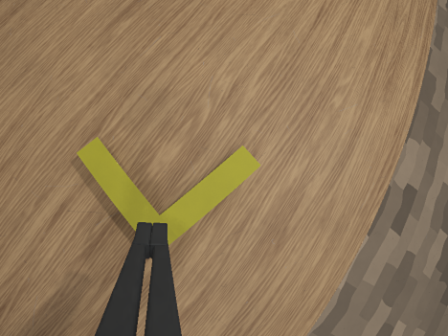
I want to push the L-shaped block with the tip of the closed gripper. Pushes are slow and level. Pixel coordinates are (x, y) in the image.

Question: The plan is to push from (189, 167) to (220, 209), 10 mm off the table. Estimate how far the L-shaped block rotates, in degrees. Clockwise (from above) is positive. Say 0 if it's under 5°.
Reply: 28
